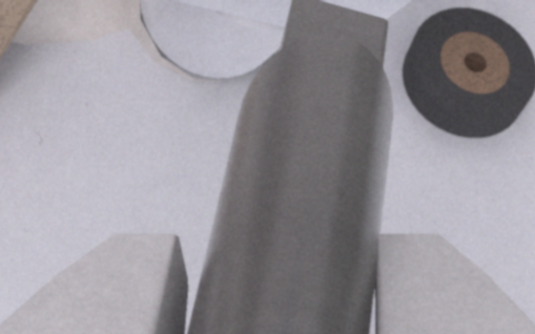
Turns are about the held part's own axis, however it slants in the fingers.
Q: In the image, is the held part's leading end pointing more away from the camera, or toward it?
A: Away

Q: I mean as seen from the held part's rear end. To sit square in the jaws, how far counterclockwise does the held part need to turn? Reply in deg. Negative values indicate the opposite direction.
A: 15

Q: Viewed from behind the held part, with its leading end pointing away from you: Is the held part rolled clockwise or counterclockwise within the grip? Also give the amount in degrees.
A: Clockwise, 15°

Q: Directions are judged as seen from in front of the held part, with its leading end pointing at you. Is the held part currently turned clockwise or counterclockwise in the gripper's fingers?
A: Counterclockwise

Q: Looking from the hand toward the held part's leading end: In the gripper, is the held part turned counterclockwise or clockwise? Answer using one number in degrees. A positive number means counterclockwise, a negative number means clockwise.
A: -15
